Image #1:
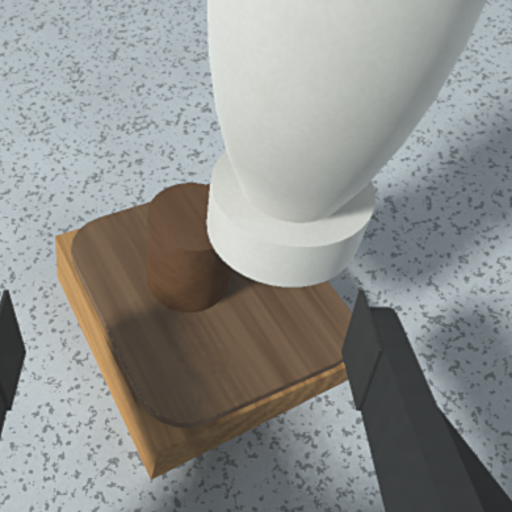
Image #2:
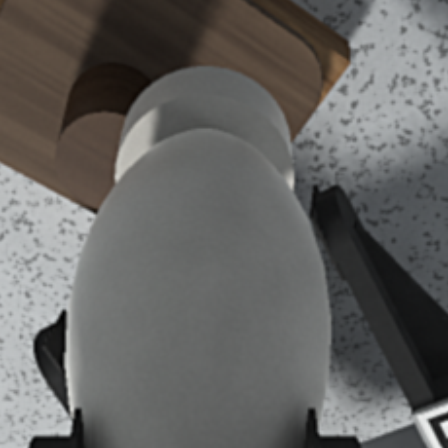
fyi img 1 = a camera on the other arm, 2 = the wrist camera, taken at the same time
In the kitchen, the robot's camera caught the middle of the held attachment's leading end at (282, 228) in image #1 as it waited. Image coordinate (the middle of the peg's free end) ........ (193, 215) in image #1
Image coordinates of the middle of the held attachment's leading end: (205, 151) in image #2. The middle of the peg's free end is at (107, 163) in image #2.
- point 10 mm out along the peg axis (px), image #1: (197, 178)
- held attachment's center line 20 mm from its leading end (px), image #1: (302, 146)
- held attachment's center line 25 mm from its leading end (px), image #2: (202, 225)
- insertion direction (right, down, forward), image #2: [0.00, -0.70, 0.71]
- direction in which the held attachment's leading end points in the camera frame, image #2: [0.03, -0.70, 0.71]
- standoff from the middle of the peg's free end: 3.3 mm
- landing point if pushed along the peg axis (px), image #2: (205, 142)
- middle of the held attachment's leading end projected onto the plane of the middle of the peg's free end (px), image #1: (279, 239)
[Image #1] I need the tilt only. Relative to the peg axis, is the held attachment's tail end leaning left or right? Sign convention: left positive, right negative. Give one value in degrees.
1
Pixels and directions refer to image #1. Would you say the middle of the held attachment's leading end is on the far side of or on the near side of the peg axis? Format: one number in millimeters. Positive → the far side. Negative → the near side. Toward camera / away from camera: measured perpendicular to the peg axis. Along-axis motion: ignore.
-2.5
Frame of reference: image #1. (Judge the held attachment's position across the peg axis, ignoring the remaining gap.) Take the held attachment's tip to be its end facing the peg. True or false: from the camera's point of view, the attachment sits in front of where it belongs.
True
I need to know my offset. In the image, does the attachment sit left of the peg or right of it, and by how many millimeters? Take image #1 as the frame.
Right of it, 18.1 mm
